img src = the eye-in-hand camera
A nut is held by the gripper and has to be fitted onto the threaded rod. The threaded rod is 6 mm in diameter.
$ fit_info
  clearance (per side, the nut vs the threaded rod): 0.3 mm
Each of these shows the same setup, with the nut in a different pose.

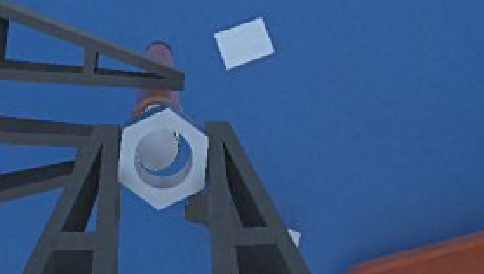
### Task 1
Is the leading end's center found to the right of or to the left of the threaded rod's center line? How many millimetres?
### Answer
0.8 mm right
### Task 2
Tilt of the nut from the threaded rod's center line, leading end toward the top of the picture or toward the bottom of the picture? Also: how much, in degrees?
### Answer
0°
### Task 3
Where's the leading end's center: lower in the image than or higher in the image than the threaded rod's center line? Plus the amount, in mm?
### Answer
1.4 mm higher
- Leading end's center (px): [163, 148]
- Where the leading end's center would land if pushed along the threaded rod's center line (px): [162, 136]

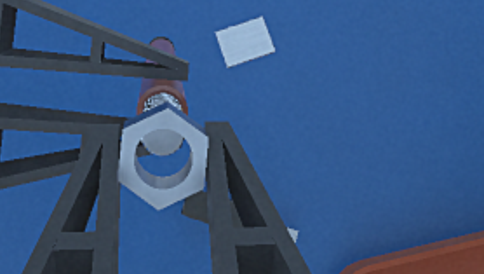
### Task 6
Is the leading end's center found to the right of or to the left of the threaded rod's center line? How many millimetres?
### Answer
0.0 mm
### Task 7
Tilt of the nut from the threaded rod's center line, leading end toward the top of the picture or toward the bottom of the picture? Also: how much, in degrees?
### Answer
0°
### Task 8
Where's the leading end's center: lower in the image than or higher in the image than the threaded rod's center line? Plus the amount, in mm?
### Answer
0.0 mm
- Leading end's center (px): [163, 148]
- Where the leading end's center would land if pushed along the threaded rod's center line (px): [162, 133]

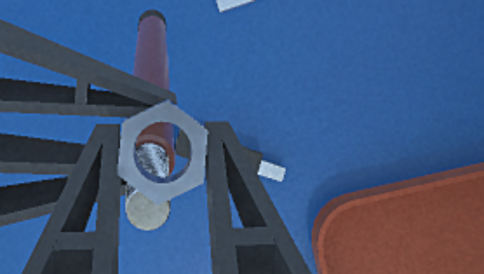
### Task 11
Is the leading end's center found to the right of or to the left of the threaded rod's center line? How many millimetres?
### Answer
1.9 mm right
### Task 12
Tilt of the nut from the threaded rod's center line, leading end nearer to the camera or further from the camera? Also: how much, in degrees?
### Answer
15° further
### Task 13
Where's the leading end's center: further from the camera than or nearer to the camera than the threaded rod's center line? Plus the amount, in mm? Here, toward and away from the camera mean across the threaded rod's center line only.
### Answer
10.4 mm nearer
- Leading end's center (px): [163, 147]
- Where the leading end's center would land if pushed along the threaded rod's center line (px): [162, 129]

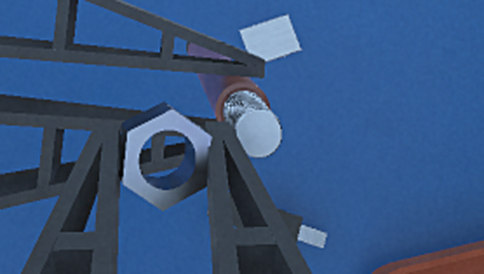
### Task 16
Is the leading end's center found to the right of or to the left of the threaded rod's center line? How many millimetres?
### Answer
12.1 mm left
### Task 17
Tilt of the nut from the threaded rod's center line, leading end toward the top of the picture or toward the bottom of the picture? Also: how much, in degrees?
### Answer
1° up
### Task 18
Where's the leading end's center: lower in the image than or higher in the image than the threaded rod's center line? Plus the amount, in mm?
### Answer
1.4 mm lower
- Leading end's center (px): [158, 148]
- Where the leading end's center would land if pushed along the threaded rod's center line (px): [158, 145]

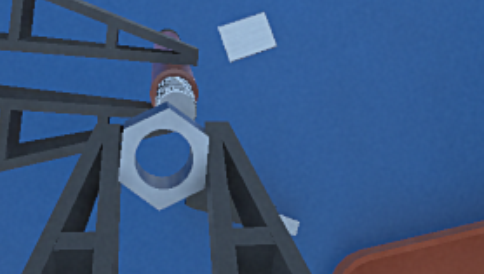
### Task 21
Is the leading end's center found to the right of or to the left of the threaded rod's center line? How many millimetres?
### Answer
2.1 mm left
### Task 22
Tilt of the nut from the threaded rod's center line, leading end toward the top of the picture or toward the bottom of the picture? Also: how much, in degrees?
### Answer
0°
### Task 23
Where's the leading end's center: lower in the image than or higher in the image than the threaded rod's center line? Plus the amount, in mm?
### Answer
1.7 mm lower
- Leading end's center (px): [162, 148]
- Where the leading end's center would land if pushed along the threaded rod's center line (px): [161, 123]
